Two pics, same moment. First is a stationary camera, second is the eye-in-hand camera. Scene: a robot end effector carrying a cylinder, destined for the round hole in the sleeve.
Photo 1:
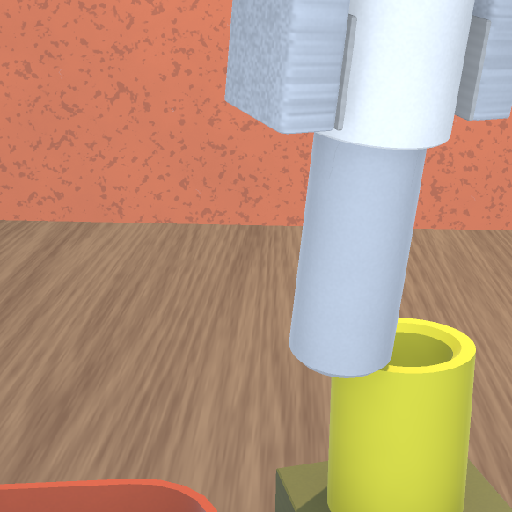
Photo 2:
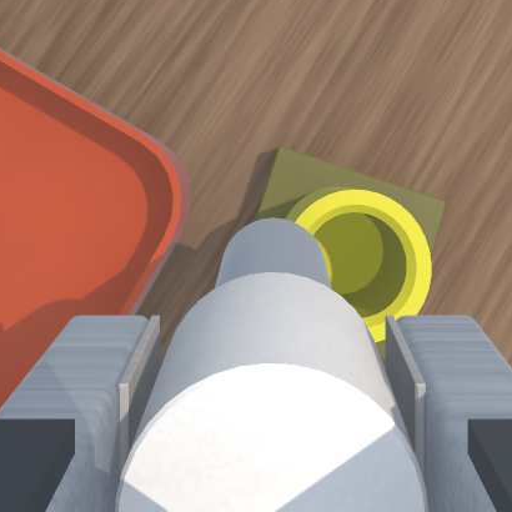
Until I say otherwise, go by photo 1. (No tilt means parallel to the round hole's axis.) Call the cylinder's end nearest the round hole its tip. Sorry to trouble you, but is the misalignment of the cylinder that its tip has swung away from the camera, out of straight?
Yes

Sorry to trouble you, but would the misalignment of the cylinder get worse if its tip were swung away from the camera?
Yes

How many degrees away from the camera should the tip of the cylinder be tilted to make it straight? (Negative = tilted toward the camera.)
-7.9°

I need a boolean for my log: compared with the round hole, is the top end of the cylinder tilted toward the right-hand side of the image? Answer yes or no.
yes

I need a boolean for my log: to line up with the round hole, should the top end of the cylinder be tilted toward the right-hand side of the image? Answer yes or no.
no

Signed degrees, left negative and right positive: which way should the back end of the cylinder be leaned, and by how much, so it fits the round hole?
-5.5°

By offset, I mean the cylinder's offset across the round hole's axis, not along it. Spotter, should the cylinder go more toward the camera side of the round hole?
No

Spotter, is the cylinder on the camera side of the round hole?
Yes

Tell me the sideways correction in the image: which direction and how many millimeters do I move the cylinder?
Right, 16 mm
